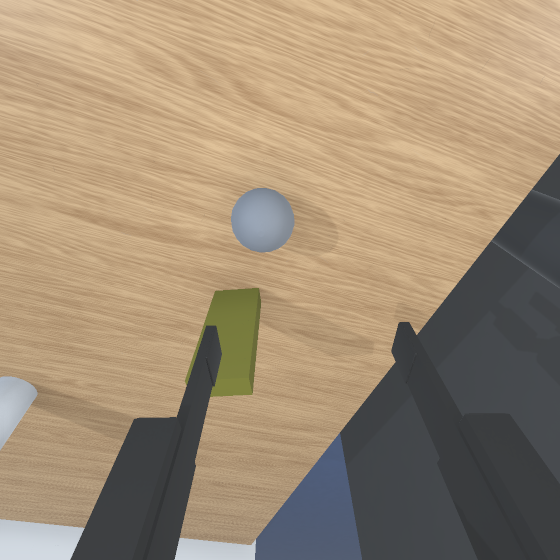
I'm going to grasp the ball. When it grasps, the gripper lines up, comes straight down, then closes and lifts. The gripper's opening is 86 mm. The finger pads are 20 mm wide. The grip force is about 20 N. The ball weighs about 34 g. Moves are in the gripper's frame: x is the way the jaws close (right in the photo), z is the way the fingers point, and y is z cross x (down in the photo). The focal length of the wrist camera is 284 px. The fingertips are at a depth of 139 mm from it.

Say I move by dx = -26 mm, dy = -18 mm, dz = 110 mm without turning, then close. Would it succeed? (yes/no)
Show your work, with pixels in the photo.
Open fingertips: [208, 223] and [317, 220]
Their height above the table: 18 mm
Way in: clear.
The fingers overlap it by 30 mm from their tips.
Width at the pads: 47 mm
Once gripped, the pads press on it head-on.
Weight: about 34 g
Center of mass: [262, 221], 3 mm horizontally from the middle of where it's gripped
The pads can hold that.
Answer: yes

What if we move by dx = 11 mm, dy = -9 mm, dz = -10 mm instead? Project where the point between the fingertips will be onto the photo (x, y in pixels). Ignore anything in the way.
[333, 340]

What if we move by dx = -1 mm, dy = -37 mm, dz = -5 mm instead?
[307, 281]

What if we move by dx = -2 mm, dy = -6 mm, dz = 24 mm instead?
[299, 299]

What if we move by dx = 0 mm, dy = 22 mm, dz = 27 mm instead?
[302, 332]

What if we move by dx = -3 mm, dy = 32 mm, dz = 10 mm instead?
[298, 366]

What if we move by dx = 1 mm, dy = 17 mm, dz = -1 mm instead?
[308, 364]

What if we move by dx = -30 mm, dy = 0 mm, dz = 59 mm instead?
[254, 276]

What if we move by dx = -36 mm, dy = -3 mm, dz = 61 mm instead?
[245, 270]
